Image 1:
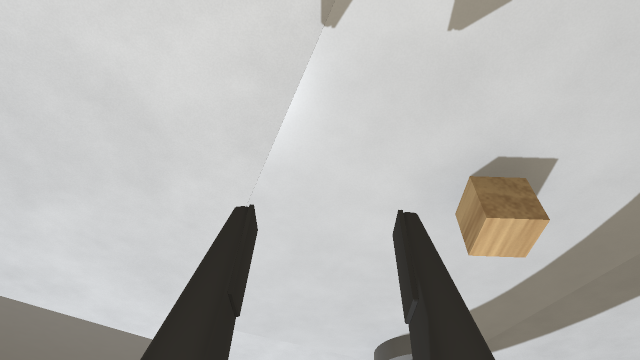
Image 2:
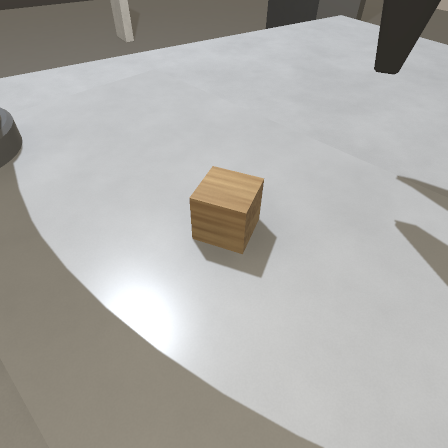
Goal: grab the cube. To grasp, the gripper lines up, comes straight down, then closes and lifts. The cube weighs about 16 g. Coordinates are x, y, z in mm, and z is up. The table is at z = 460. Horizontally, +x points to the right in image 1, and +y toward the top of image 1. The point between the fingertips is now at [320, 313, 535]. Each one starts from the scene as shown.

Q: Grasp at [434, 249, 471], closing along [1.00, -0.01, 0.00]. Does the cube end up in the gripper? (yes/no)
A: no

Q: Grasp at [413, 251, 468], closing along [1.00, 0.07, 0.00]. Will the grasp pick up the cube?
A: Yes.

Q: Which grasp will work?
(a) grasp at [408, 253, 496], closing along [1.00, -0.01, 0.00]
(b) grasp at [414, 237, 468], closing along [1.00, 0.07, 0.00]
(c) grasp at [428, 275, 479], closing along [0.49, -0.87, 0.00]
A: (b)

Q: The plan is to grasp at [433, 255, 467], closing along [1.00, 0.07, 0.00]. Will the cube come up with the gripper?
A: No.

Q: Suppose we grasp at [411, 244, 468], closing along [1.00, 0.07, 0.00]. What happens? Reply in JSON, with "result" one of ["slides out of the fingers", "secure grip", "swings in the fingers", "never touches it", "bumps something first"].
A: {"result": "secure grip"}

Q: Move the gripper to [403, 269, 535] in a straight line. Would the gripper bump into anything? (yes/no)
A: no

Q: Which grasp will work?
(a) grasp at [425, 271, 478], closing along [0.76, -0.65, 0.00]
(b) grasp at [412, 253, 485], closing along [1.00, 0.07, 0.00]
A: (b)

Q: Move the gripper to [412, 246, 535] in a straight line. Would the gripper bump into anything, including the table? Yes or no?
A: No

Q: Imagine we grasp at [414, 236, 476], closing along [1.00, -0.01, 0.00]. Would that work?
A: Yes

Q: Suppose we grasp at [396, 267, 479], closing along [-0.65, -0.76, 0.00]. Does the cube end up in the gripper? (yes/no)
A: no

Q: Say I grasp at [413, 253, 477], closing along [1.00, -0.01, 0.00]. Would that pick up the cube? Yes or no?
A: Yes
